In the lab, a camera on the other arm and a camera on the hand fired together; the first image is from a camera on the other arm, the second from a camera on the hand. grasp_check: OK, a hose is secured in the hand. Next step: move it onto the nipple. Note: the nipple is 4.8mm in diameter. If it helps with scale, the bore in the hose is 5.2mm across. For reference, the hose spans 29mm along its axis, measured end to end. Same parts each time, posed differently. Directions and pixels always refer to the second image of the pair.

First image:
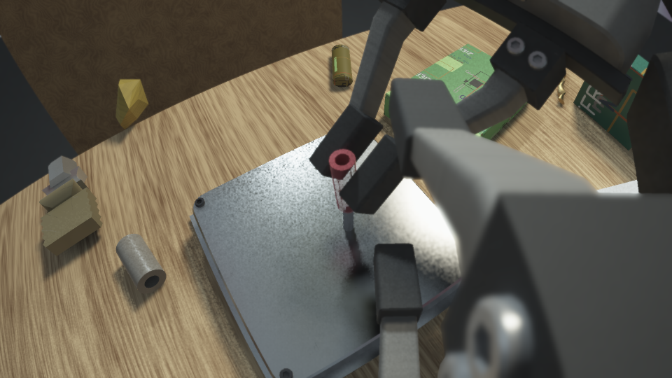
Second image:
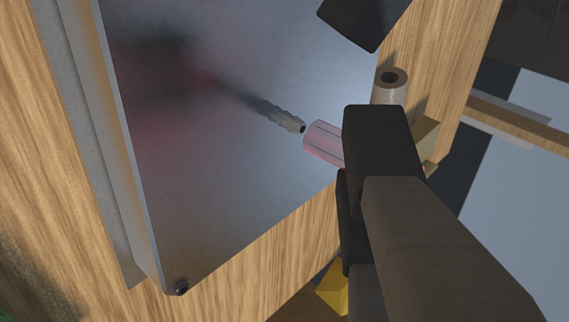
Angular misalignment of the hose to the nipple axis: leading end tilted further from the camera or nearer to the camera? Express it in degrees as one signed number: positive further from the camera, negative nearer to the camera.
-3
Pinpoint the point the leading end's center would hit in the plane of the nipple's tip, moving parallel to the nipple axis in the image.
(302, 129)

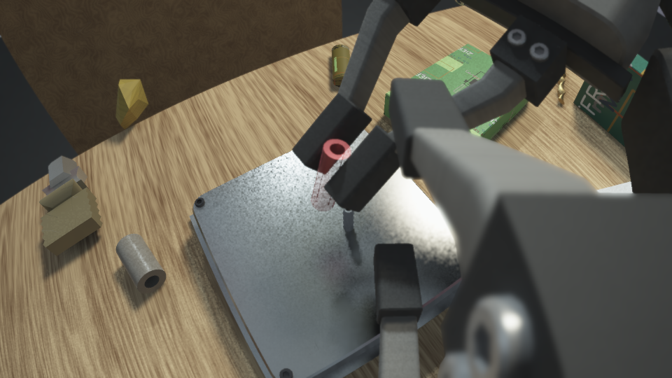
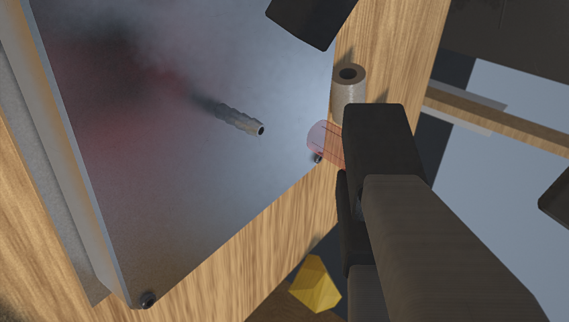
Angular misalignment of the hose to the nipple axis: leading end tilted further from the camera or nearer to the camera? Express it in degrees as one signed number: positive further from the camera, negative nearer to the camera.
12
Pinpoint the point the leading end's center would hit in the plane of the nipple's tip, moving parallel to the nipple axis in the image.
(285, 119)

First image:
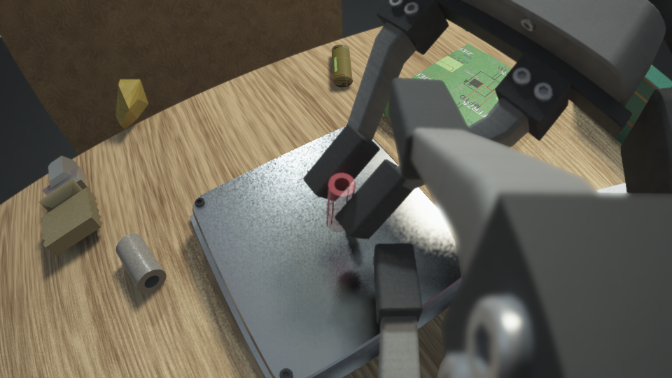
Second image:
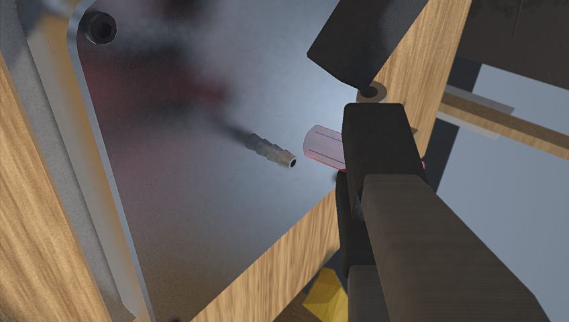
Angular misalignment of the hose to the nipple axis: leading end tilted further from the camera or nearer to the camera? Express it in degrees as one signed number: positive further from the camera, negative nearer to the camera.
5
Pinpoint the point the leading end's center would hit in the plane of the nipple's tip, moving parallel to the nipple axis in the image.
(310, 140)

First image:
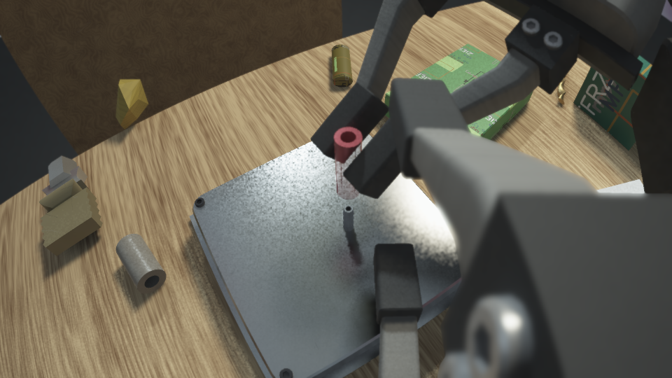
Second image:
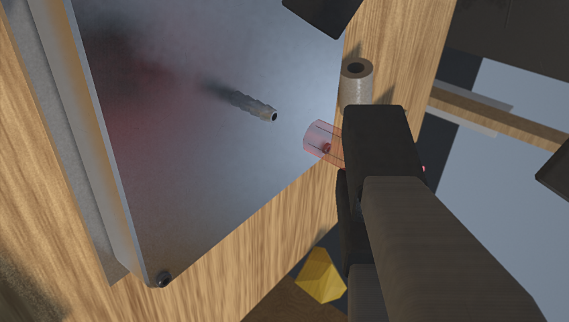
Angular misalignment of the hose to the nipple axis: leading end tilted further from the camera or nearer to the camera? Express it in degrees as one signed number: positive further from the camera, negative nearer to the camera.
0
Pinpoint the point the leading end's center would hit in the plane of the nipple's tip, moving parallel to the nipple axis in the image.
(274, 116)

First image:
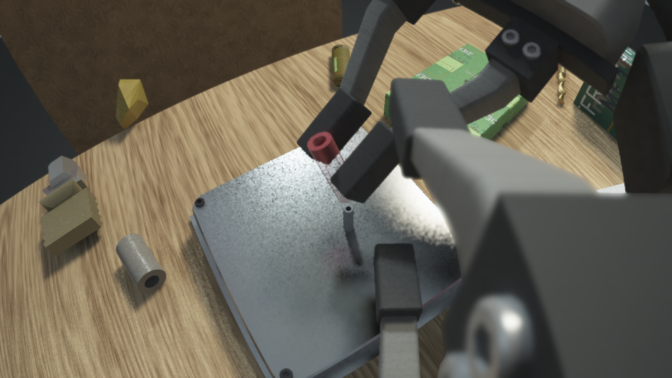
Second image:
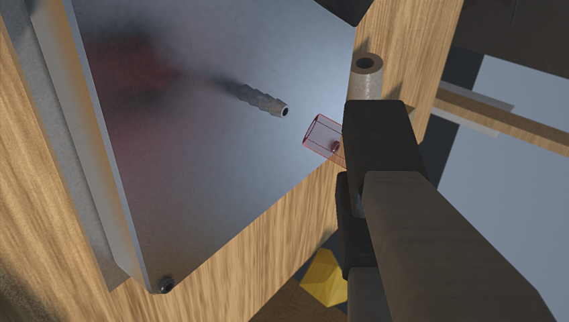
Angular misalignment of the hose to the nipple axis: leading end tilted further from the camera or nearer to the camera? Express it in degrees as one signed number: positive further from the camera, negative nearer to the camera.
-20
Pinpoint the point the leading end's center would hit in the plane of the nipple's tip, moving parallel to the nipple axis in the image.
(283, 116)
